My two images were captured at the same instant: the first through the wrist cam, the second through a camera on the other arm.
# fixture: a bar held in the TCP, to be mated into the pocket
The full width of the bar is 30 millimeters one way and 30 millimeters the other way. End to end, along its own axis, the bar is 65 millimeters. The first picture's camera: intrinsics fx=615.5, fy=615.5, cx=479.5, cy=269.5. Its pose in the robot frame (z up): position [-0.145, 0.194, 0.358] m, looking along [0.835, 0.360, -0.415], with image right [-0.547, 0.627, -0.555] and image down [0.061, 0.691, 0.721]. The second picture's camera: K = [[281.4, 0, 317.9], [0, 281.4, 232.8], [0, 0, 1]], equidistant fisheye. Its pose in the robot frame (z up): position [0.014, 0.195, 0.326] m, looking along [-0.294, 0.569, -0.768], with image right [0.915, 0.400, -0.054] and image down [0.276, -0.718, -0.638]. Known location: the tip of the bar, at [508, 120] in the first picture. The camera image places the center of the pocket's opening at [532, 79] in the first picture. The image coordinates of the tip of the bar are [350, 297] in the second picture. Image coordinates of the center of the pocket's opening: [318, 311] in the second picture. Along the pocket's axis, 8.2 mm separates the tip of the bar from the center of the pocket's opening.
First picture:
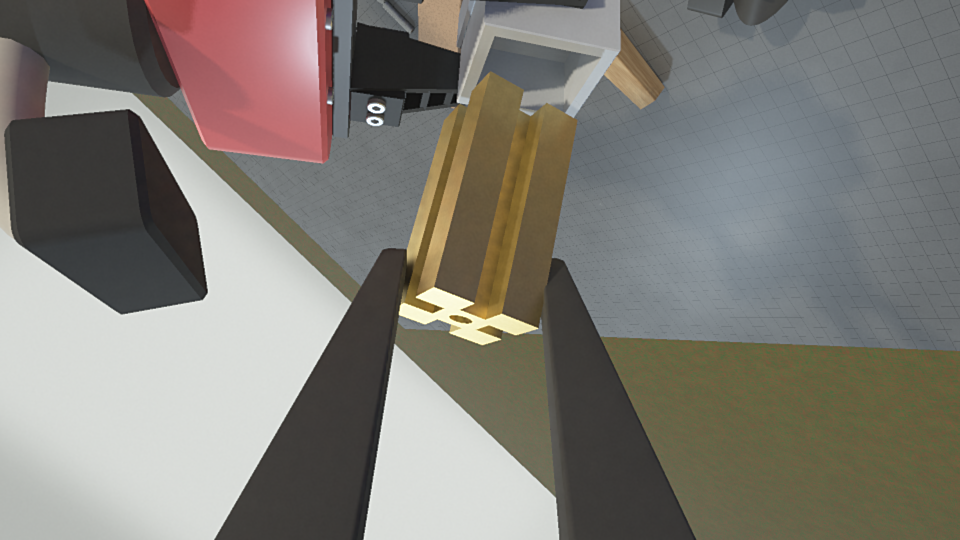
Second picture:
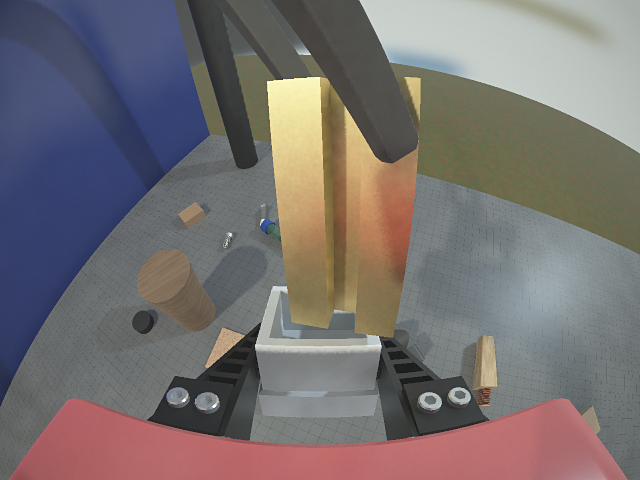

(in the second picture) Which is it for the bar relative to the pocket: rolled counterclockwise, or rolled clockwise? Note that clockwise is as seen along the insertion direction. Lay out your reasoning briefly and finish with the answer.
Across its tip, its midline runs from [306, 291] to [396, 303]
Matched to the pocket, that would run from [304, 299] to [395, 295]
So it's rolled about 16° clockwise
Final answer: clockwise

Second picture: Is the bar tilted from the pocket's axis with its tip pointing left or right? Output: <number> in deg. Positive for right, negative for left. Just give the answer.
+2

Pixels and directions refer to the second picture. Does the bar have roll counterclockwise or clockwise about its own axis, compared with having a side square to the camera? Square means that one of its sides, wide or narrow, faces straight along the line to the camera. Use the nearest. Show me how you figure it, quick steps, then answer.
Across its tip, its midline runs from [306, 291] to [396, 303]
Square to the camera, that would run from [305, 295] to [395, 298]
So it's rolled about 9° clockwise
Final answer: clockwise

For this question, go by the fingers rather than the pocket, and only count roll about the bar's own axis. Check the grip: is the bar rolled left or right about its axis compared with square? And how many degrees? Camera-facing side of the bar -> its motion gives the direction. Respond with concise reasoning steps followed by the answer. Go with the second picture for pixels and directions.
Across its tip, its midline runs from [306, 291] to [396, 303]
Square in the fingers, that would run from [305, 304] to [392, 290]
So it's rolled about 26° left
Final answer: left, 26°

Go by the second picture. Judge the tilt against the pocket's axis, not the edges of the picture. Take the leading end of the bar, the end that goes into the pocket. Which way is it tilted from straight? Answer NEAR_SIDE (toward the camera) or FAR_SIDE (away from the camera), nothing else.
FAR_SIDE

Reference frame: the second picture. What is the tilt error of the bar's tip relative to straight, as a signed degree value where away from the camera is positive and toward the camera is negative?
+10°

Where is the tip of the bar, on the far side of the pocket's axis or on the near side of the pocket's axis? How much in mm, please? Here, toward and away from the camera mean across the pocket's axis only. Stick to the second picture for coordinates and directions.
near side, 3.4 mm

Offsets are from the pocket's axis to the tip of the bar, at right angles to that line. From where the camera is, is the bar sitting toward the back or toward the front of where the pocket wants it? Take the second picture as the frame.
front
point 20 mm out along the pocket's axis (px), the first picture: [530, 139]
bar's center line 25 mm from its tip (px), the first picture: [491, 190]
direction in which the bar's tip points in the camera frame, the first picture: [0.21, -0.90, 0.37]
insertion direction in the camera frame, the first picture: [0.06, -0.95, 0.31]
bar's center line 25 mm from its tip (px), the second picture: [352, 229]
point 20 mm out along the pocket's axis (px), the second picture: [318, 260]
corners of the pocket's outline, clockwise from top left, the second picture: [280, 290], [356, 290], [367, 338], [269, 338]
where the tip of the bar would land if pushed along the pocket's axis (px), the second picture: [349, 318]
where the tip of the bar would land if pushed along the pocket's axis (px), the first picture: [509, 96]

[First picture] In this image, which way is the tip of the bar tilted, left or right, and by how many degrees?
Right, 9 degrees

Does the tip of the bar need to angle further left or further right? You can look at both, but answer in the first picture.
Further left
